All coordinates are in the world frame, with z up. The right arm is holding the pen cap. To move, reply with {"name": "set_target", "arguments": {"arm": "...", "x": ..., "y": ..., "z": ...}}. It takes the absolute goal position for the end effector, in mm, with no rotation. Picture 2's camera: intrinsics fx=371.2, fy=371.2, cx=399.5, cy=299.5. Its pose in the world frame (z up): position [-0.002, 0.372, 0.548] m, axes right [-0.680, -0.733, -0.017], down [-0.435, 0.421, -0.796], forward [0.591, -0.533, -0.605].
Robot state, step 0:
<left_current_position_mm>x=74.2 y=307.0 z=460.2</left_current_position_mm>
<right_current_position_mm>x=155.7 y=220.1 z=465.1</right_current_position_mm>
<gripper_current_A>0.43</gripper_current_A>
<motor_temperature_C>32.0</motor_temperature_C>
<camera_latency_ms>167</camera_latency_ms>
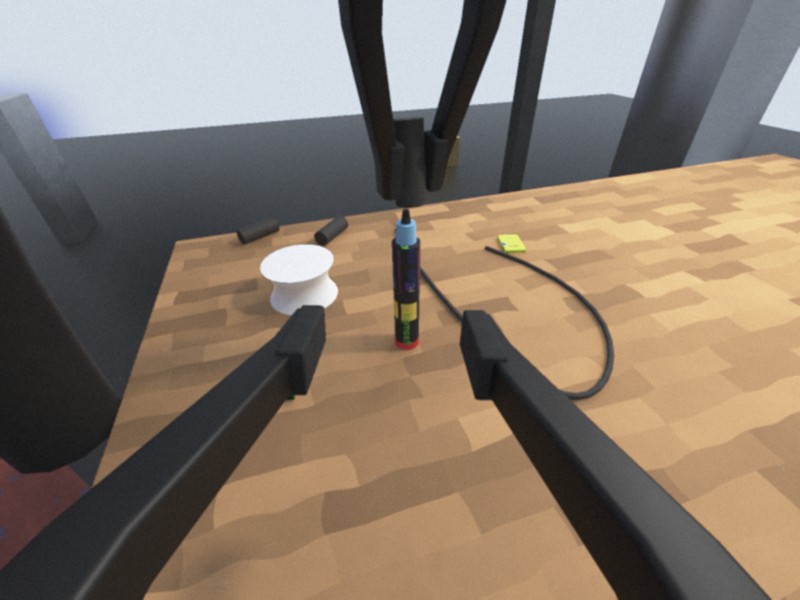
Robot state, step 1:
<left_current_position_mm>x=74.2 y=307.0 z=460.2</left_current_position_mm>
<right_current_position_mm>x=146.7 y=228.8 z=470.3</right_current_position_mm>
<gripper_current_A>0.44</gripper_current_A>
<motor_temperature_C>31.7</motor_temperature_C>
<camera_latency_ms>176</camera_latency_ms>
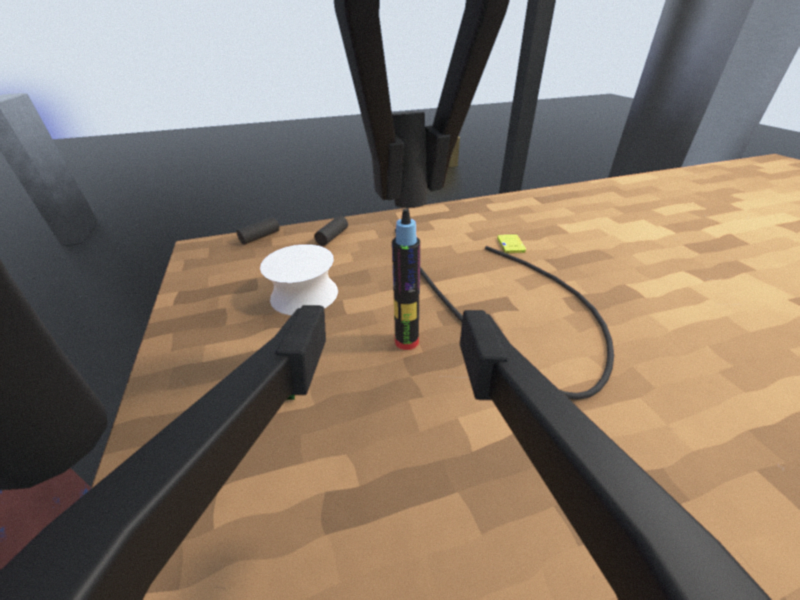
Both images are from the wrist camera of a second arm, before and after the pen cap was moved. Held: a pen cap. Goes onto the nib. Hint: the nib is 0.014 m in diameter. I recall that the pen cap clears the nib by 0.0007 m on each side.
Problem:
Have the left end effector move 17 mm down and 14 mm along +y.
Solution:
{"name": "set_target", "arguments": {"arm": "left", "x": 74.2, "y": 321.0, "z": 443.2}}
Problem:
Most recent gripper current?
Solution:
0.44 A
